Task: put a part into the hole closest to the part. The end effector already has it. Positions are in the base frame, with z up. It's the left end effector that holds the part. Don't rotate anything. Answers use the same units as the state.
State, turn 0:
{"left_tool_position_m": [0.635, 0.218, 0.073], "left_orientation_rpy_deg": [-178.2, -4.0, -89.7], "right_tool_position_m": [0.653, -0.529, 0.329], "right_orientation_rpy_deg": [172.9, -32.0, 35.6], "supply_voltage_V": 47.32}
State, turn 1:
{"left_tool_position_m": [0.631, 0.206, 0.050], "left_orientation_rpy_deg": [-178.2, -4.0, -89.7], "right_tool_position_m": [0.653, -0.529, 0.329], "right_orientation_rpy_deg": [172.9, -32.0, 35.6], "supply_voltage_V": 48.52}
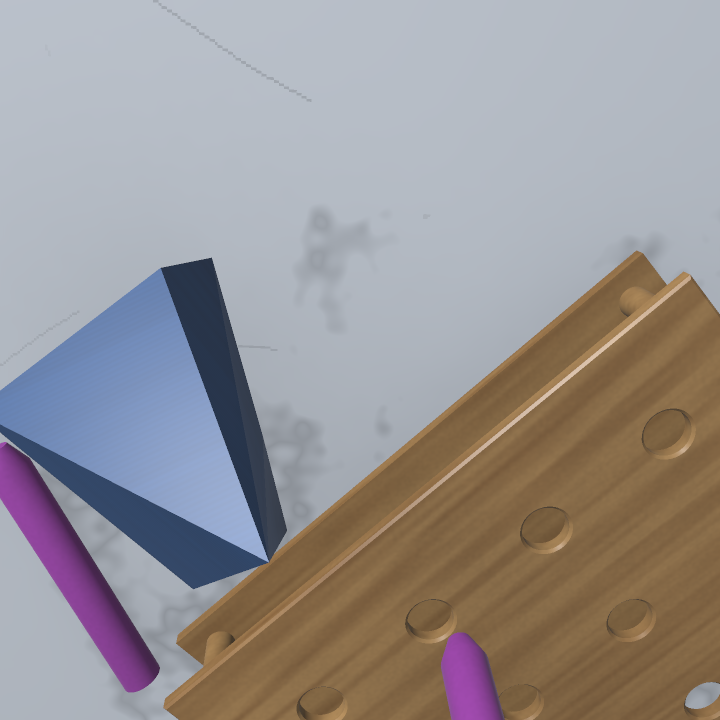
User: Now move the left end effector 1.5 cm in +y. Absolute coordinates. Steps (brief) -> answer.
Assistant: Now at [0.631, 0.206, 0.050]
Move by [0.000, 0.015, 0.000]
x: 0.631 + 0.000 = 0.631
y: 0.206 + 0.015 = 0.221
z: 0.050 + 0.000 = 0.050
So: [0.631, 0.221, 0.050]
